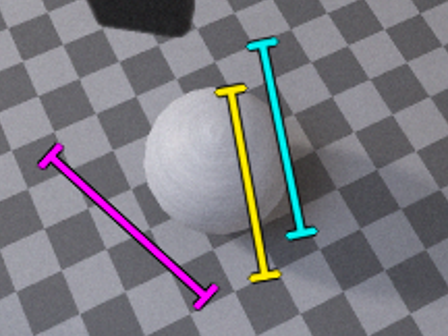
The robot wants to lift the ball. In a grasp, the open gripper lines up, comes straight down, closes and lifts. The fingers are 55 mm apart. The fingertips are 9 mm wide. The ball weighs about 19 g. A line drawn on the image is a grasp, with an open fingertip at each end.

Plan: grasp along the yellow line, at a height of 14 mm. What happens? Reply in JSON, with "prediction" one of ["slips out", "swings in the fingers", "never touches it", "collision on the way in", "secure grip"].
{"prediction": "secure grip"}
